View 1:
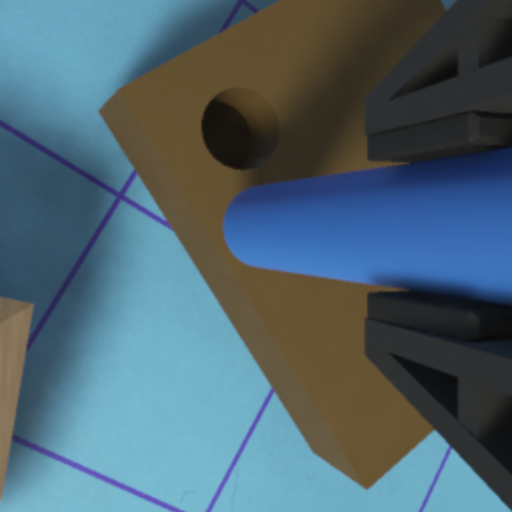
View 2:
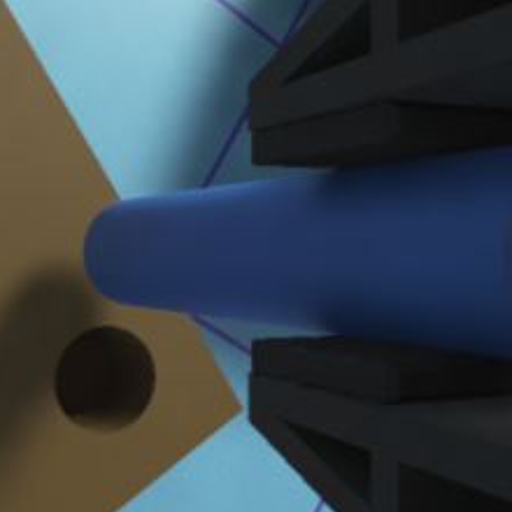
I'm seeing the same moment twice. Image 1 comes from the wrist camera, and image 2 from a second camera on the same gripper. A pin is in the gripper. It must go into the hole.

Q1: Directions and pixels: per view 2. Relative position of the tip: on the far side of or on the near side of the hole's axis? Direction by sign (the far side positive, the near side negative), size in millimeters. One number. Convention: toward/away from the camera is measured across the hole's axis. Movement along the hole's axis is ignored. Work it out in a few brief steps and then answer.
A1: View 2: tip at (128, 252), hole at (106, 379)
View 1: tip at (258, 226), hole at (241, 128)
Let g be the gap along the axis, d the offset away from view 2's camera, and s the offset downward in view 2
s ≈ -14.0 mm
In view 2 it looks -2.4 mm out along the axis: 0.37 g + 0.91 d + 0.17 s = -2.4
In view 1 it looks -2.7 mm out along the axis: 0.35 g - 0.78 d + 0.53 s = -2.7
Solving: g = 7.0 mm, d = -2.9 mm
Final answer: -2.9
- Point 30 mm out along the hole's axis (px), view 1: (332, 93)
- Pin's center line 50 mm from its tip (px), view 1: (500, 226)
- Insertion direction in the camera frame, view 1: [-0.40, 0.00, 0.92]
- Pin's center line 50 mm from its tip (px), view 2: (459, 252)
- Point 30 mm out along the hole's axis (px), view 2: (232, 425)
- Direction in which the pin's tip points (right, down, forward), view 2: [-0.40, 0.00, 0.92]
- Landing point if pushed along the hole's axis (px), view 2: (105, 252)
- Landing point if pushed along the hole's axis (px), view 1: (242, 226)
